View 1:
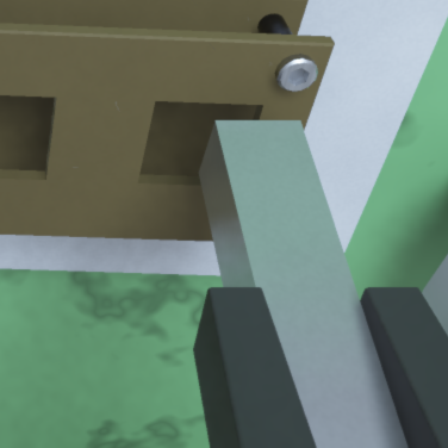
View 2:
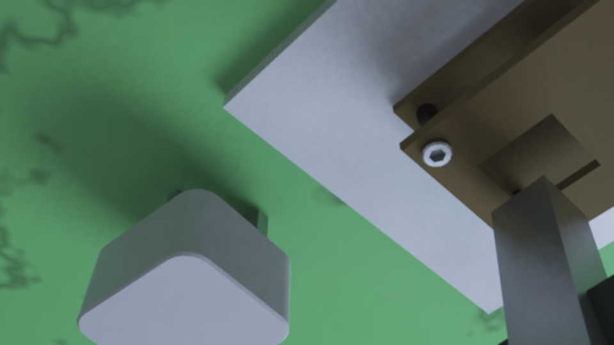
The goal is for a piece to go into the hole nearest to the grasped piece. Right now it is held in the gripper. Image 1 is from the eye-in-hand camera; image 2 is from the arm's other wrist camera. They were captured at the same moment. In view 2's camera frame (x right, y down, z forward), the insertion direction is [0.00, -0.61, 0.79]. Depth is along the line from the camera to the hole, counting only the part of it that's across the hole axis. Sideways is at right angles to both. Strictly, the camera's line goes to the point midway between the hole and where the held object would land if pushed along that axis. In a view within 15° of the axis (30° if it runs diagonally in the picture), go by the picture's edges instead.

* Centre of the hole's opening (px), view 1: x=198, y=145
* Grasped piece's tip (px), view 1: x=246, y=144
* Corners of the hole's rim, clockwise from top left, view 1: x=155, y=101, x=263, y=105, x=238, y=186, x=137, y=183
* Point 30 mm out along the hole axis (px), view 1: x=237, y=265
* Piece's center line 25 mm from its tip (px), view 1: x=280, y=267
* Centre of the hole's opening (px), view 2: x=538, y=165
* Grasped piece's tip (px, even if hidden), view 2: x=537, y=212
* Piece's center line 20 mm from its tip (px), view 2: x=551, y=267
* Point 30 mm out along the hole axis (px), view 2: x=580, y=261
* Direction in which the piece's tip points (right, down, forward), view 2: [0.15, -0.49, 0.86]
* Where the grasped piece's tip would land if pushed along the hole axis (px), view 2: x=530, y=194
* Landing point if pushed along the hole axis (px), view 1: x=238, y=122

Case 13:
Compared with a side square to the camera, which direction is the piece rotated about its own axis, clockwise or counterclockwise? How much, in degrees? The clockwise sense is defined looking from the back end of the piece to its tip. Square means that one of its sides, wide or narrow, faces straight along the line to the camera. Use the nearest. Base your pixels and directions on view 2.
28 degrees counterclockwise

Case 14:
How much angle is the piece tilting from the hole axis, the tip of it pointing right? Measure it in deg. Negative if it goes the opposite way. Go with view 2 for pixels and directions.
4

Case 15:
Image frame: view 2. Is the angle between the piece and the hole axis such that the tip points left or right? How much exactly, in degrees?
4 degrees right

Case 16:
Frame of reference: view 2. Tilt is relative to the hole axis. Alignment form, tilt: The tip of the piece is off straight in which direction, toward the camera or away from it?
The tip is off straight by 11° away from the camera.

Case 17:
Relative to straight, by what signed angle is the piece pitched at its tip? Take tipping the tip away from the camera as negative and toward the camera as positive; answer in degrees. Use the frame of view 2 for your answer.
-11°

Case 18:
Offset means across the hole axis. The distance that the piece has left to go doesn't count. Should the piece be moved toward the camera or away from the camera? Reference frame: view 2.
toward the camera

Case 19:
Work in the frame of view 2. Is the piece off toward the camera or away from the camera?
away from the camera

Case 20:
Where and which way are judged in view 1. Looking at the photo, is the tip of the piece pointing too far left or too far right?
It's pointing too far right.

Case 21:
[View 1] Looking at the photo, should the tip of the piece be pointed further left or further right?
It should be pointed further left.

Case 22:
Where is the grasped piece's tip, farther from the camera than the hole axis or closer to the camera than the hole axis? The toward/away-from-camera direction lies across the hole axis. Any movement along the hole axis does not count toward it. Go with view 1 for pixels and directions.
Closer

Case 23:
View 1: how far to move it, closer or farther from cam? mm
farther, 2.3 mm
